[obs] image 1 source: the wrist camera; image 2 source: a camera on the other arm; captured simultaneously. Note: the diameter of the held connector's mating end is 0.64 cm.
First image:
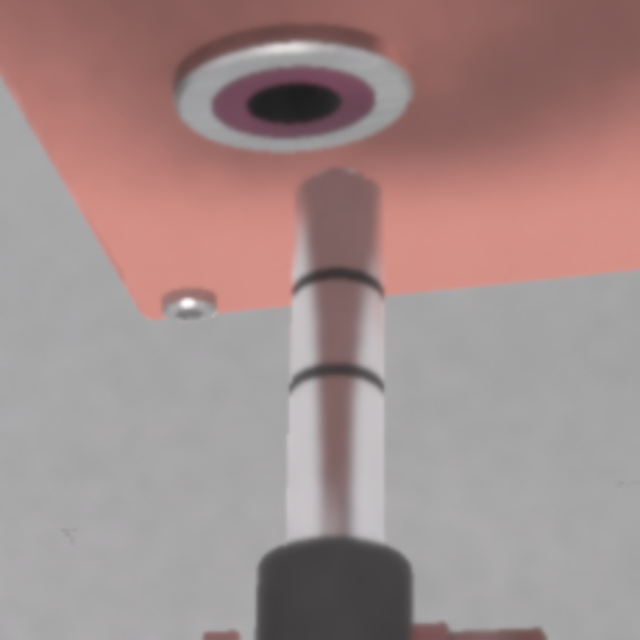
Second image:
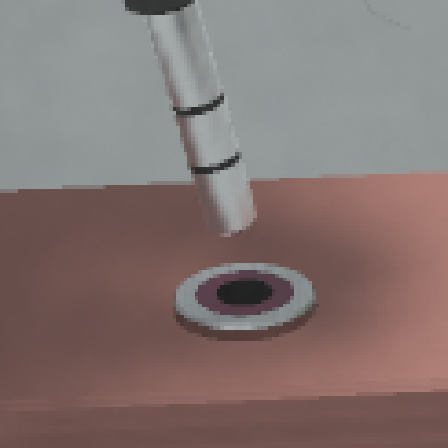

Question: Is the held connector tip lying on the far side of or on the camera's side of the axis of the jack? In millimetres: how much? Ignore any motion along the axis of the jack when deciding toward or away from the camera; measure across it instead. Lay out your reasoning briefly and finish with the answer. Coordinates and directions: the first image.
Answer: The first image: tip at (339, 186), jack at (293, 103)
The second image: tip at (233, 227), jack at (244, 292)
Let g be the gap along the axis, d the offset away from the first image's camera, and s the offset to the right in the first image
s ≈ 3.0 mm
In the first image it looks 6.1 mm out along the axis: 0.9 g + 0.43 d = 6.1
In the second image it looks -0.9 mm across the axis (right is positive): 0.99 d + 0.13 s = -0.9
Solving: g = 7.4 mm, d = -1.3 mm
So: 1.3 mm to the camera's side

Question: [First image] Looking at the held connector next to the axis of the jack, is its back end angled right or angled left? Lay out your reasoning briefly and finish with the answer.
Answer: Tip at (339, 186)
30 mm back along its center line: (334, 572)
If it were straight, that would be at (364, 603)
The difference has a component of 28.4 px left
At about 15.42 px/mm, that's 28.4 / 15.42 = 1.8 mm
Its back end leans asin(1.8 / 30) = 3° that way, so its tip points right
So: left

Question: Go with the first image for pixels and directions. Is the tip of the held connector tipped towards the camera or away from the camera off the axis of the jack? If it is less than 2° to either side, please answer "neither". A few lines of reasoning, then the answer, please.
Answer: If it were straight, the held connector would be seen about 66° from end-on
It's seen about 55° from end-on
Its back end leans 66 - 55 = 11° towards the camera, so its tip points away from the camera
So: away
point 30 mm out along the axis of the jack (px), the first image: (314, 502)
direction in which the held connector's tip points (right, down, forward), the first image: [0.01, -0.77, 0.64]
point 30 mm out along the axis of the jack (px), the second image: (231, 56)
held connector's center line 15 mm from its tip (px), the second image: (201, 115)
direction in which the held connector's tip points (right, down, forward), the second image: [0.21, 0.80, 0.56]
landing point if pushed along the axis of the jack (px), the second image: (236, 282)
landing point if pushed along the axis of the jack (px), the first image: (333, 93)
